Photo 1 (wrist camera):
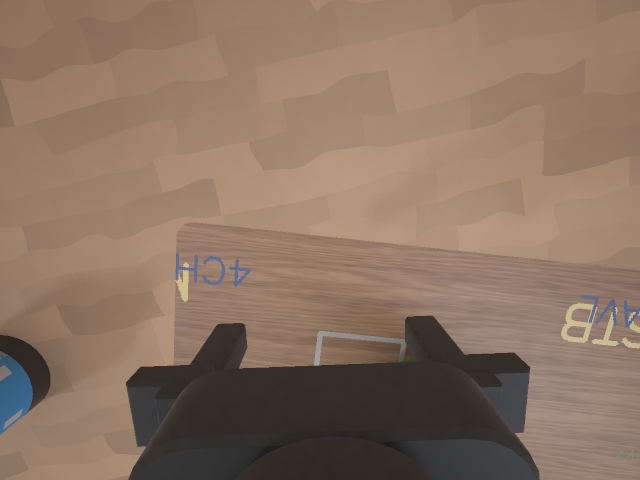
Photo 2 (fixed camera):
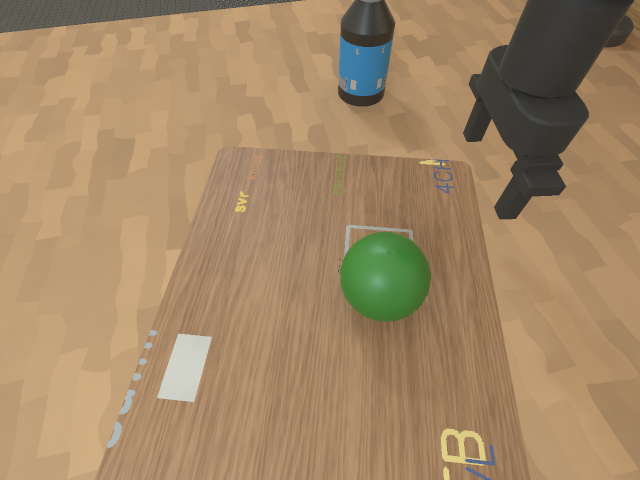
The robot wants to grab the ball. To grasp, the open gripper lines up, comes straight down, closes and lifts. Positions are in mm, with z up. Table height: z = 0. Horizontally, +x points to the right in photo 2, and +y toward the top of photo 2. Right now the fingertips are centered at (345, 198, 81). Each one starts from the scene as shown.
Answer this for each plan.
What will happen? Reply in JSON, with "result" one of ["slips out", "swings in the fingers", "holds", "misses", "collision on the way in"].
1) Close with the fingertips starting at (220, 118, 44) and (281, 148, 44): {"result": "collision on the way in"}
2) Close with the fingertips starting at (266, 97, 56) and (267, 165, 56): {"result": "slips out"}
